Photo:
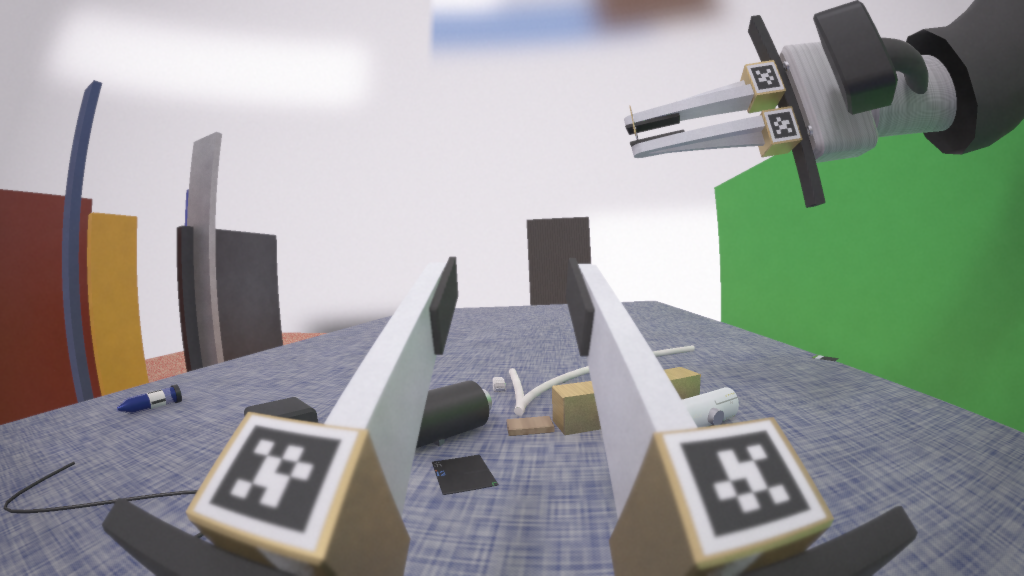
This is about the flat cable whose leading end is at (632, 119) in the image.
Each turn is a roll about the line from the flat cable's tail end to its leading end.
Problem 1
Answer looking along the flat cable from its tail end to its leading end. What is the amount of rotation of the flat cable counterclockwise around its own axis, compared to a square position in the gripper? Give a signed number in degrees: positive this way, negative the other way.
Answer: 5
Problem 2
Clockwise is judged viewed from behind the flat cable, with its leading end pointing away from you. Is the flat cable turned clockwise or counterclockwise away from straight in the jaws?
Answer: counterclockwise
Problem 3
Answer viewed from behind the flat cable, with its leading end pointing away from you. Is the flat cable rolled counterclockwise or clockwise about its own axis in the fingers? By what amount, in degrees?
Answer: counterclockwise, 5°
